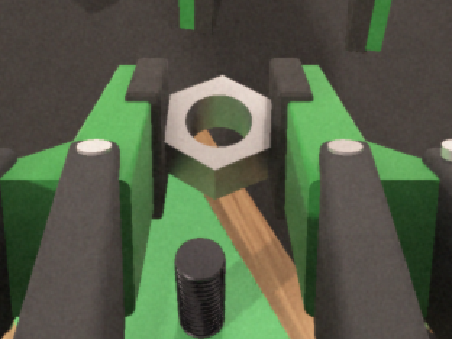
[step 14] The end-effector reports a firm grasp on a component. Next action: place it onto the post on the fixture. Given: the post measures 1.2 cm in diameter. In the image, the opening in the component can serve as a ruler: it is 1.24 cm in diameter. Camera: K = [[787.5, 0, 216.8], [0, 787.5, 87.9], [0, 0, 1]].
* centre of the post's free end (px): (200, 257)
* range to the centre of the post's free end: 18.4 cm

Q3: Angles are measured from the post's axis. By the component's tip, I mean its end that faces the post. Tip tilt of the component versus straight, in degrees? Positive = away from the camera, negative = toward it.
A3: +5.4°
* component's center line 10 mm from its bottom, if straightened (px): (219, 117)

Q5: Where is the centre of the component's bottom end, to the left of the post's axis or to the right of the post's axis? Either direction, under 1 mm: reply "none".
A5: right

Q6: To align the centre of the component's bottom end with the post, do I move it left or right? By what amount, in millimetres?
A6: 4.3 mm left

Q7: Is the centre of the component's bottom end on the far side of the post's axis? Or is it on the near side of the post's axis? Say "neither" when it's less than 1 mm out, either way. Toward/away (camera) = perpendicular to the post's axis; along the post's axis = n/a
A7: neither
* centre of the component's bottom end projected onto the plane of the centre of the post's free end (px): (218, 259)
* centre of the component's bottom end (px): (219, 152)
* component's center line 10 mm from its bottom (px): (218, 121)
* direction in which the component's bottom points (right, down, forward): [0.00, 0.65, 0.76]
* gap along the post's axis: 36.9 mm
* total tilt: 5.4°
